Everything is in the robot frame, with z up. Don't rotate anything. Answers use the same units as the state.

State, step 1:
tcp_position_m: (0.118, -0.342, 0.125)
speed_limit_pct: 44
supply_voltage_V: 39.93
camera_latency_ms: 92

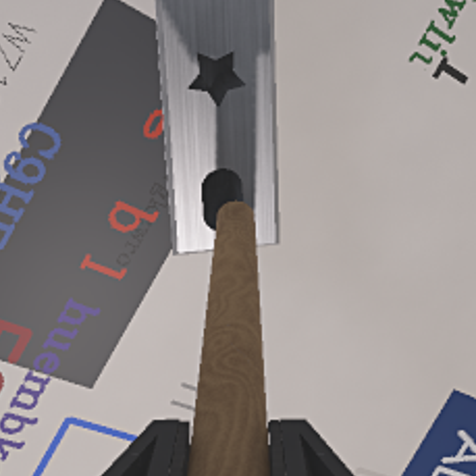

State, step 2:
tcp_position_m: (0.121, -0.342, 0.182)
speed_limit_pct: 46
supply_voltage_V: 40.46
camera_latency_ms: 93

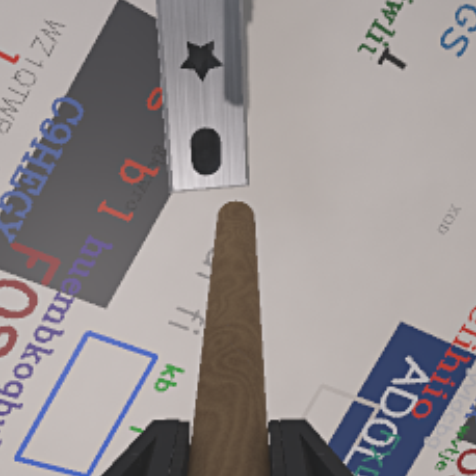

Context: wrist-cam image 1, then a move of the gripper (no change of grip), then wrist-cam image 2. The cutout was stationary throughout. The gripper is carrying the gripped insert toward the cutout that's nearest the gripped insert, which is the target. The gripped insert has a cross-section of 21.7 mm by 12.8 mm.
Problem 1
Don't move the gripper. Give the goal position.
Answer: (0.121, -0.342, 0.182)

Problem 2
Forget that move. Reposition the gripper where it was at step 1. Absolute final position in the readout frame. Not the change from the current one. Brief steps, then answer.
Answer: Now at (0.121, -0.342, 0.182)
Move by (-0.003, 0.000, -0.057)
x: 0.121 - 0.003 = 0.118
y: -0.342 + 0.000 = -0.342
z: 0.182 - 0.057 = 0.125
Final answer: (0.118, -0.342, 0.125)
